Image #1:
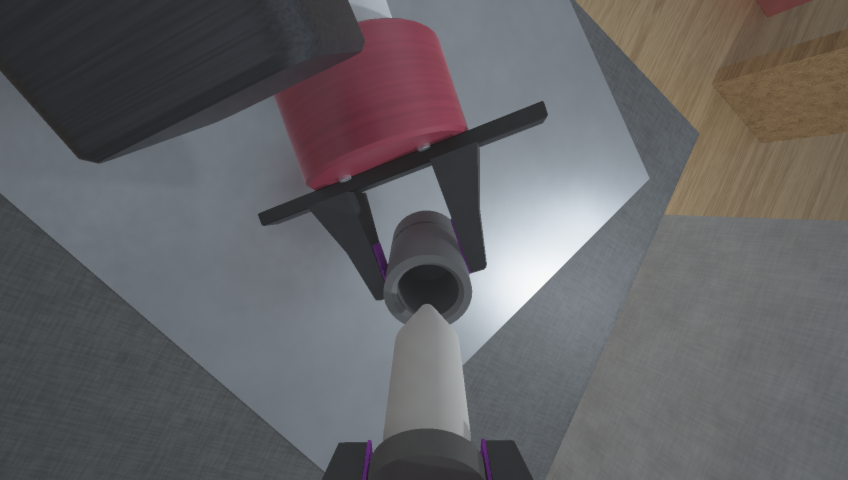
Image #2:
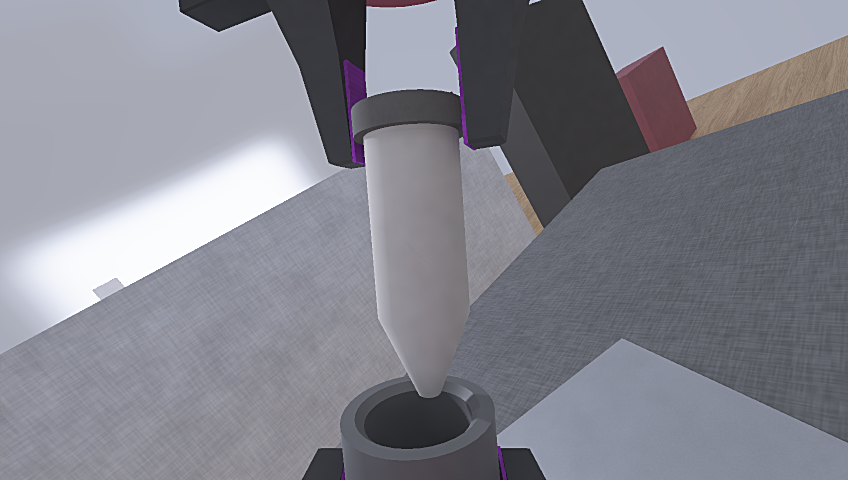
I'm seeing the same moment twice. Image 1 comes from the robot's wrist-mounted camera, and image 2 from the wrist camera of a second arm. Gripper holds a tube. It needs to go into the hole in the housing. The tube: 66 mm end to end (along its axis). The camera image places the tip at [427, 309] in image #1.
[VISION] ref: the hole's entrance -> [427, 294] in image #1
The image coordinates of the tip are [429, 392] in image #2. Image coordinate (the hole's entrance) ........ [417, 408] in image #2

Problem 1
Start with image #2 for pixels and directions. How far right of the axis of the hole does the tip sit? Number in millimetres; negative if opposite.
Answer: +3.1

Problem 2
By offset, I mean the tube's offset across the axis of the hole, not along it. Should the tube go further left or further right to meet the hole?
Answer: left

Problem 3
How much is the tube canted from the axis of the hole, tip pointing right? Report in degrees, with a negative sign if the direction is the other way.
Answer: -1

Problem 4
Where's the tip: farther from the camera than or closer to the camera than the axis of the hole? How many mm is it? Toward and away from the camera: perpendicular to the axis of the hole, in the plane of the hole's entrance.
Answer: 6.2 mm farther

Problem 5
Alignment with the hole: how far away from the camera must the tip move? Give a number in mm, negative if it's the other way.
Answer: -6.2
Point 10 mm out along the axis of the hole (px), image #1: [428, 310]
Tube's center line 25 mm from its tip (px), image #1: [427, 356]
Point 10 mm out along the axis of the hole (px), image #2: [413, 363]
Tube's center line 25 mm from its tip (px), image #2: [422, 288]
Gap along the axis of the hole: 0.2 mm
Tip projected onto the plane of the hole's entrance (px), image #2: [429, 392]
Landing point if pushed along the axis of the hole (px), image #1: [427, 309]

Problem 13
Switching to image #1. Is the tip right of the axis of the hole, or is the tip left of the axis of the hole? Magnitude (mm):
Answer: 0.4 mm left
